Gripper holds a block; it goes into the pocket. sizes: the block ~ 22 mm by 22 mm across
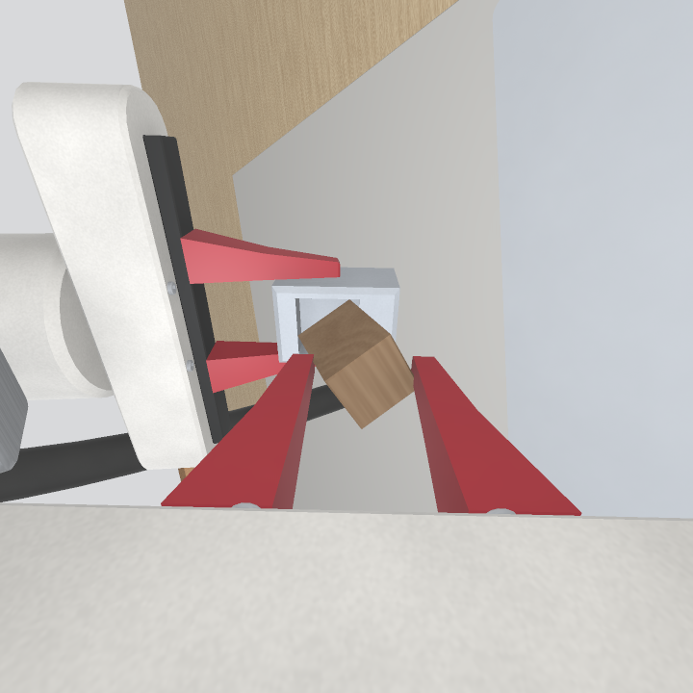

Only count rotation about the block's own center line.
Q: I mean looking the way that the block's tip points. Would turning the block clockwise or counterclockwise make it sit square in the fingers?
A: clockwise
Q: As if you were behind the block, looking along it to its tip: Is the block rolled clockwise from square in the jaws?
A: no
